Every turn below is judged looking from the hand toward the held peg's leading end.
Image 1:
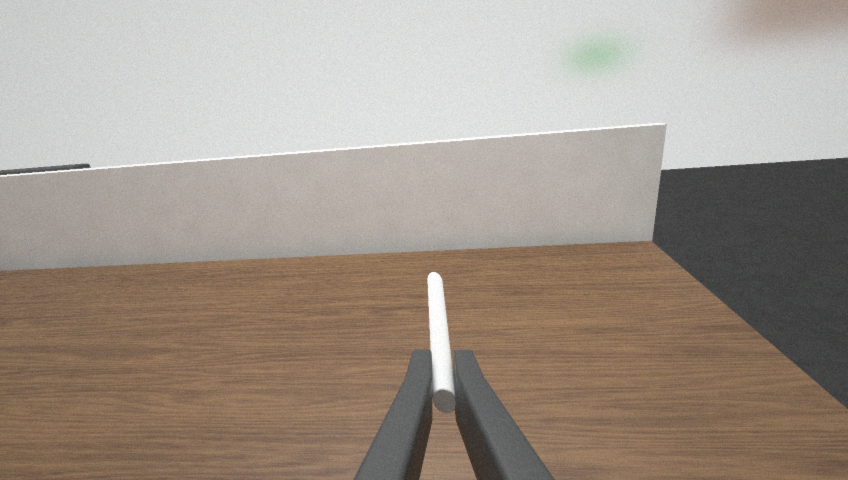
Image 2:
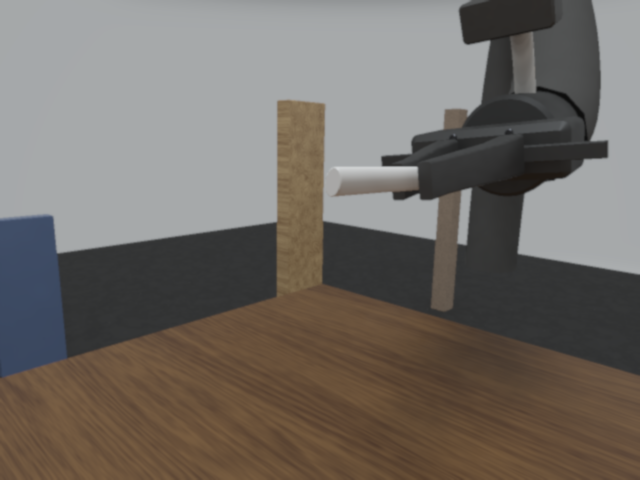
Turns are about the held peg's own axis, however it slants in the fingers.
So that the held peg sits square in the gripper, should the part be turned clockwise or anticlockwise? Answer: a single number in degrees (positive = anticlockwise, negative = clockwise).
-16

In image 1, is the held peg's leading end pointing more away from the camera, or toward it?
away

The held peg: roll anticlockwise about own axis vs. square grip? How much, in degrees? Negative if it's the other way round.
+16
